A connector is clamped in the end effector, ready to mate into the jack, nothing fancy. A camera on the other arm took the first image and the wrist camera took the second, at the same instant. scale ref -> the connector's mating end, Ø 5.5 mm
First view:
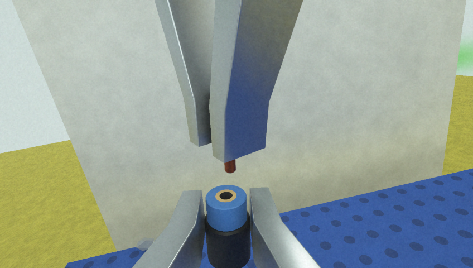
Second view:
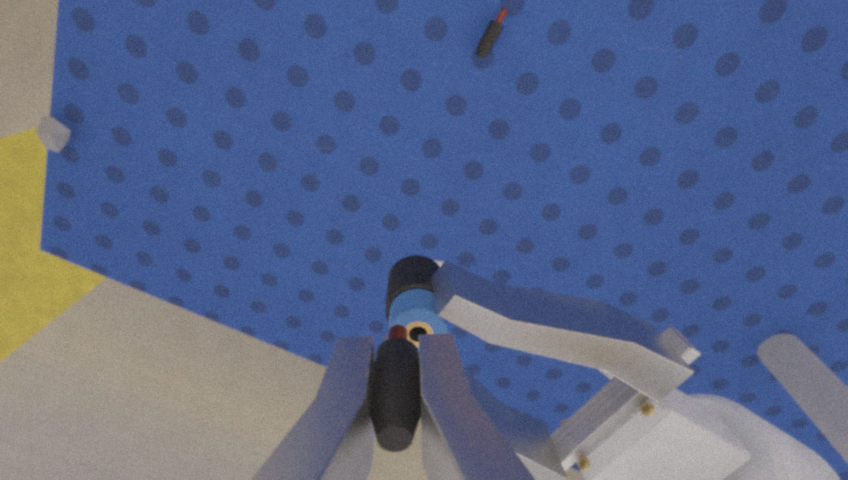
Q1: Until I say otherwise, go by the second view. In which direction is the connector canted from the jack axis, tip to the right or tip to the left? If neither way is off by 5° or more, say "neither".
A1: neither
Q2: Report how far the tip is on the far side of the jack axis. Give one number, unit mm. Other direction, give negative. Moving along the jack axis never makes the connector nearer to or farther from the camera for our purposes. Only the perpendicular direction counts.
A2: -7
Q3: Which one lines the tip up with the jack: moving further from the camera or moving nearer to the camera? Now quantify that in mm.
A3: 7 mm further
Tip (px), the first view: [230, 171]
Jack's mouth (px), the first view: [226, 195]
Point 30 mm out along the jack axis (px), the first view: [222, 135]
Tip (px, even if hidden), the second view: [398, 330]
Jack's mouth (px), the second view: [418, 334]
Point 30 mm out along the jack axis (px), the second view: [420, 406]
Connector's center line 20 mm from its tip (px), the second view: [396, 378]
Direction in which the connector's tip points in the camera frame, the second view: [-0.04, -0.41, 0.91]
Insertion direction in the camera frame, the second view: [-0.04, -0.41, 0.91]
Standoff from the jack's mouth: 8 mm
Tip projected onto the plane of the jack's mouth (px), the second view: [398, 316]
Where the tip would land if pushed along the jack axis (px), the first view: [231, 184]
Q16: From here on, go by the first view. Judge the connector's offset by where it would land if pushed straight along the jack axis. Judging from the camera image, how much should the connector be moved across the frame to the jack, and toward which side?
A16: 3 mm toward the left
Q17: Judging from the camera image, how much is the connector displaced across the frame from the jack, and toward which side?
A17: 3 mm toward the right
